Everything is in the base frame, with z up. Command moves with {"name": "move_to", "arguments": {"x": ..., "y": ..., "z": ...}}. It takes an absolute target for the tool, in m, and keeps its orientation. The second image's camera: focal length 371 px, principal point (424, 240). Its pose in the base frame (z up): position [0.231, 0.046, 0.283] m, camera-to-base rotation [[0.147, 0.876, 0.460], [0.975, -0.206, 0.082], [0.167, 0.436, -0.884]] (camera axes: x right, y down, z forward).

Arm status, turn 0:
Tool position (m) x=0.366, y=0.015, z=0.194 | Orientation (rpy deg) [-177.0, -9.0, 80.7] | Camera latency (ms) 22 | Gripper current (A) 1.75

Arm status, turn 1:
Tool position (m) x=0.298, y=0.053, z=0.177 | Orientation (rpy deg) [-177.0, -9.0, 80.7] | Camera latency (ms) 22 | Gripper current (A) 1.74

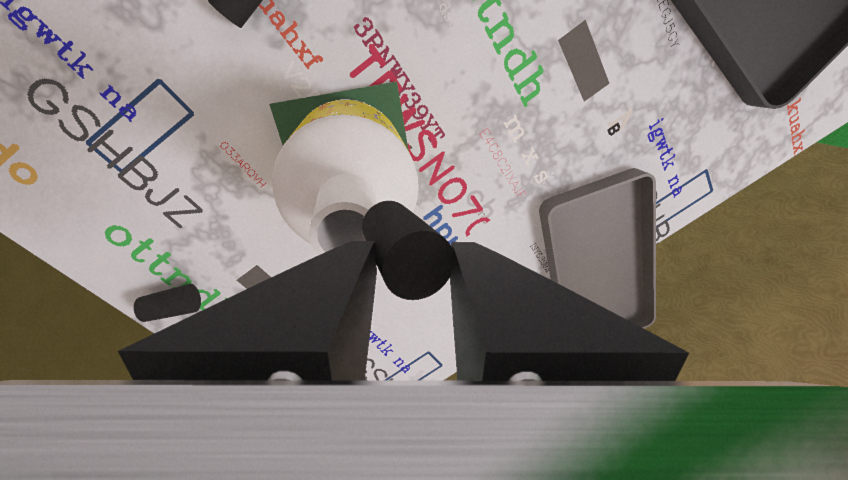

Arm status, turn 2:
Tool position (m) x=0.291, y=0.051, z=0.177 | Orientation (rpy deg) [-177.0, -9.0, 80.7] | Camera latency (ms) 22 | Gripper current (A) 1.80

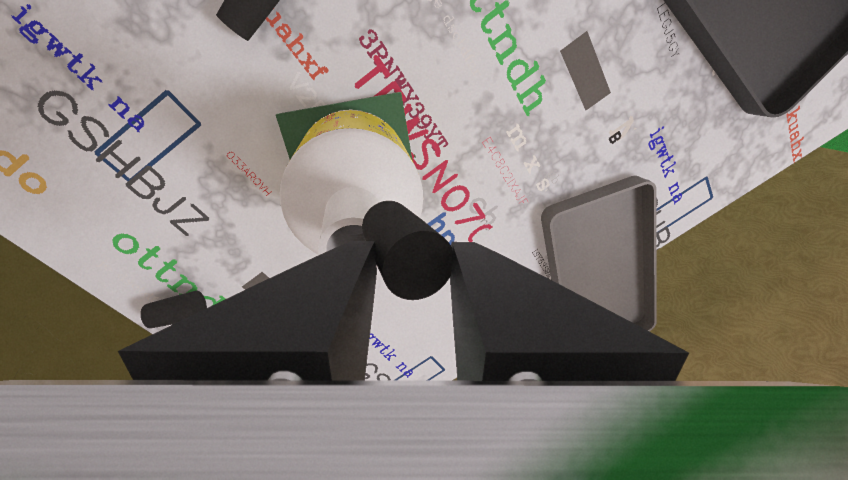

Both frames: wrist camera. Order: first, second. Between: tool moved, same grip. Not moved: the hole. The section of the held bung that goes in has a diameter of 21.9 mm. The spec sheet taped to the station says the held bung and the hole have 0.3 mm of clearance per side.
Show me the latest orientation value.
[-177.0, -9.0, 80.7]
